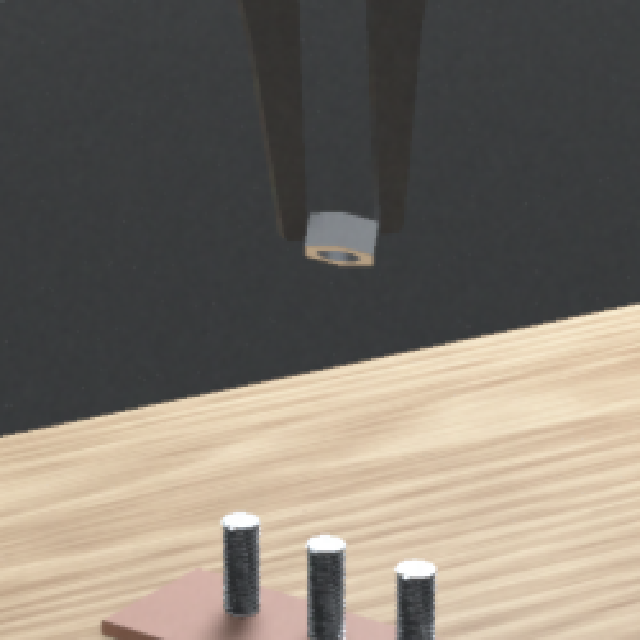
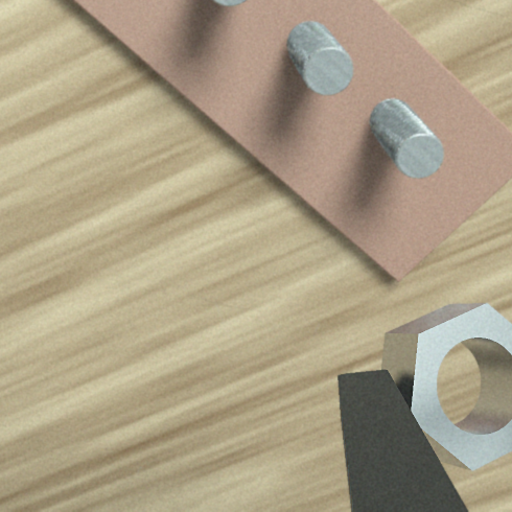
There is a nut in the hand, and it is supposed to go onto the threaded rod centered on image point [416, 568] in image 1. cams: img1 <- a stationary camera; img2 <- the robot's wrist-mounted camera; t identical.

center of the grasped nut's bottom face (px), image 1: [338, 256]
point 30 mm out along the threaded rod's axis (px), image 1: [417, 456]
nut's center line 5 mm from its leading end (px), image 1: [341, 236]
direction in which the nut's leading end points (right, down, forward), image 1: [-0.19, 0.97, -0.18]
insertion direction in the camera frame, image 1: [0.07, 0.95, 0.29]
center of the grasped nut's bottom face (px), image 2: [441, 380]
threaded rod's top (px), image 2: [420, 156]
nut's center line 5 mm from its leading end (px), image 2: [463, 383]
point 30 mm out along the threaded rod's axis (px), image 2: [466, 214]
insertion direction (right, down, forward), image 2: [-0.02, -0.37, 0.93]
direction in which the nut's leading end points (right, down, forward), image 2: [-0.23, 0.12, 0.97]
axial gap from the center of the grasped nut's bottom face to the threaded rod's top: 82.4 mm
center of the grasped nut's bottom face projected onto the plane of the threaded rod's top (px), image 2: [324, 155]
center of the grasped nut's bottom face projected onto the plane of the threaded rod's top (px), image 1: [337, 570]
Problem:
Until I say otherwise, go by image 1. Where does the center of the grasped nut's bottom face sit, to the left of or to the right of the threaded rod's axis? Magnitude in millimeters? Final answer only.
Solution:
19.1 mm left
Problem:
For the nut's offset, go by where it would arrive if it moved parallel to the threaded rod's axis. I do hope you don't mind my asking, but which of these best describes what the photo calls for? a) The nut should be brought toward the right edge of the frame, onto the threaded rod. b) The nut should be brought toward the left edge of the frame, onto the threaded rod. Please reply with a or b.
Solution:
a
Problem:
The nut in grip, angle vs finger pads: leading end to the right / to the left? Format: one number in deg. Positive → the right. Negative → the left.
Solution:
-15
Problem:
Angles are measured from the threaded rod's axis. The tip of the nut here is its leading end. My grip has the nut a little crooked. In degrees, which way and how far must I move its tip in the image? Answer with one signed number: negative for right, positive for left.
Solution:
-8°
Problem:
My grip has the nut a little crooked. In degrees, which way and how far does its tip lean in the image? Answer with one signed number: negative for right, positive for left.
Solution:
8°
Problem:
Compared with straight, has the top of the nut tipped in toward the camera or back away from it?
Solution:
It has tipped 30 degrees back away from the camera.
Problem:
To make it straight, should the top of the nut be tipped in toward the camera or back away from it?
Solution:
It should be tipped 30 degrees in toward the camera.
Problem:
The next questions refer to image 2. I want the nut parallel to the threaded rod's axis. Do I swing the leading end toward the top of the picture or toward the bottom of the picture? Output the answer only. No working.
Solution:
up
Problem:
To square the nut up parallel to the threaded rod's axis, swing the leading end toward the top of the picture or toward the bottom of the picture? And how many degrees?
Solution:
28° up
